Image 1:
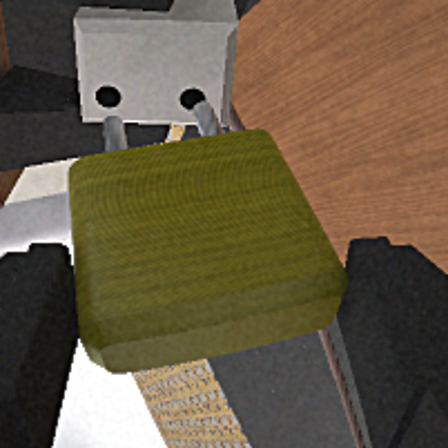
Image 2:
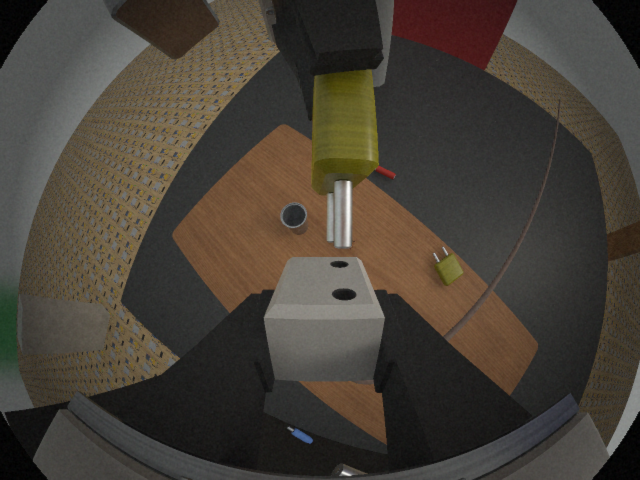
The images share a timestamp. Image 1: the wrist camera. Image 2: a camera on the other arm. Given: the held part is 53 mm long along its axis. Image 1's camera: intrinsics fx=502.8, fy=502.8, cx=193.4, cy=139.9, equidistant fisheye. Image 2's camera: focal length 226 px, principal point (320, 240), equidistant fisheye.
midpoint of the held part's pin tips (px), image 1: (157, 115)
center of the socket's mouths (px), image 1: (150, 98)
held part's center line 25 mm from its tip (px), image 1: (181, 198)
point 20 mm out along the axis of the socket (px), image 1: (143, 153)
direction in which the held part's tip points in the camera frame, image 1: [-0.22, -0.60, 0.77]
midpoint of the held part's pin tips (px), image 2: (337, 244)
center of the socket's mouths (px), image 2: (341, 277)
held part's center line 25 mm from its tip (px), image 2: (337, 154)
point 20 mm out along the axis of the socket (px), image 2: (343, 204)
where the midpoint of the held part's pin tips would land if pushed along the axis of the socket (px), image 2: (336, 273)
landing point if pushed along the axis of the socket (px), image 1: (159, 93)
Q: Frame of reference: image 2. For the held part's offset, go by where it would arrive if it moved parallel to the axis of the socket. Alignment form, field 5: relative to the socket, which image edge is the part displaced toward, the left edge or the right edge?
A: Left edge
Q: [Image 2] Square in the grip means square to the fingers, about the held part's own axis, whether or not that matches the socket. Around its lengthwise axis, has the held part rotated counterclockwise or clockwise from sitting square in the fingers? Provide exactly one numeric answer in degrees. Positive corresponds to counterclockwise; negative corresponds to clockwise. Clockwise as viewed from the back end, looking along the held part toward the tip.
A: 0
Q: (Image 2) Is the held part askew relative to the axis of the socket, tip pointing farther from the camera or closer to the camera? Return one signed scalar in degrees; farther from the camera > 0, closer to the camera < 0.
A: -13
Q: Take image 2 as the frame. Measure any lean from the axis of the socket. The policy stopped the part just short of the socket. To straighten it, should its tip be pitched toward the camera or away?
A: Its tip should be pitched away from the camera.
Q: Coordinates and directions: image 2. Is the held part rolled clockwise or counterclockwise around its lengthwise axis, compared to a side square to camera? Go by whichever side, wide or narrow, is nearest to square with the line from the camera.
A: counterclockwise
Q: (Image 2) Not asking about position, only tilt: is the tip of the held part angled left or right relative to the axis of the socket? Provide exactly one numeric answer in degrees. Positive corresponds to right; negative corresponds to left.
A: 0
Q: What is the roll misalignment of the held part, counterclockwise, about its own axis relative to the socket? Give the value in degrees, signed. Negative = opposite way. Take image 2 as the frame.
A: 4
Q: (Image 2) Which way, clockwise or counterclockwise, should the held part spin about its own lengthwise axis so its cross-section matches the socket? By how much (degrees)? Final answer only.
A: 4° clockwise
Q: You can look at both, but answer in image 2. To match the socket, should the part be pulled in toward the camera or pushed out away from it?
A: Pulled in
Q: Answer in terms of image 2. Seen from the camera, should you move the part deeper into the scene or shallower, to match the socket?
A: Shallower
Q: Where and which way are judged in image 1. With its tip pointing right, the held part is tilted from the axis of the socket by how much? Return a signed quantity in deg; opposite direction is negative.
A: -13
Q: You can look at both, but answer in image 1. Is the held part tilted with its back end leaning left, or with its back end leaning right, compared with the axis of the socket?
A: right
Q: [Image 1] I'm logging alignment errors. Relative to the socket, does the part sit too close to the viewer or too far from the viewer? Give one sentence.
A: It sits too close to the viewer.
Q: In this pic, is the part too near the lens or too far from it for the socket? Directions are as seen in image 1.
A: Too near
